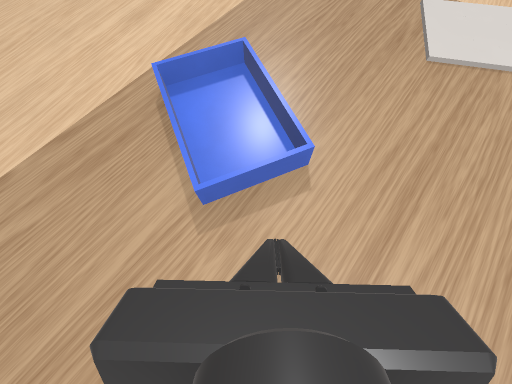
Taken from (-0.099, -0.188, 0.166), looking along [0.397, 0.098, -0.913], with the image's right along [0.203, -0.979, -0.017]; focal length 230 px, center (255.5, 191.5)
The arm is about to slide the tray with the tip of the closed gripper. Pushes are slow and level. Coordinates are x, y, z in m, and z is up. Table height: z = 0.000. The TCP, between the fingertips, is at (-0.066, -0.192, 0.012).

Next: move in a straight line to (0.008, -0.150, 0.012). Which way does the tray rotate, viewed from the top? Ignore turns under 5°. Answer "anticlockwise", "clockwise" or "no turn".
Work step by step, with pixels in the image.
The push goes from (276, 242) to (239, 141).
In the image, it goes mostly up.
The center of mass is at (227, 115).
The push's line passes through the center of mass.
Pushing up, through the center of mass, slides it with almost no turn.
Answer: no turn

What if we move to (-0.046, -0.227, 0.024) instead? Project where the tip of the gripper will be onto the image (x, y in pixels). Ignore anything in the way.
(335, 218)

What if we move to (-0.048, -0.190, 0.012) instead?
(277, 216)

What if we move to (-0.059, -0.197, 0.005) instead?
(283, 236)
